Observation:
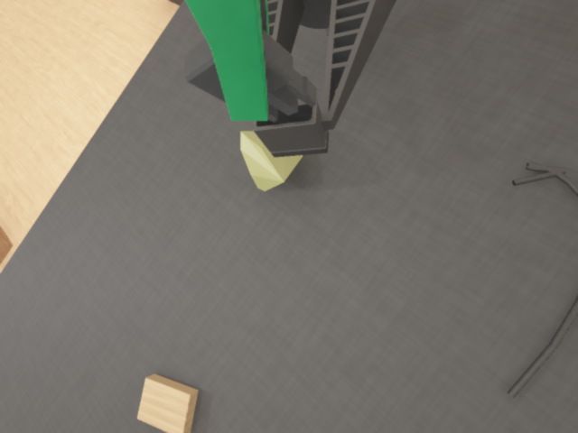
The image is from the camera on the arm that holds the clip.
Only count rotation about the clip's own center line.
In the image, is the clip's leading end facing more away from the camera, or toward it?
away
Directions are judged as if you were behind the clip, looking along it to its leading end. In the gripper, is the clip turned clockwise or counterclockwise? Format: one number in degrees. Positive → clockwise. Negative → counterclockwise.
10.1
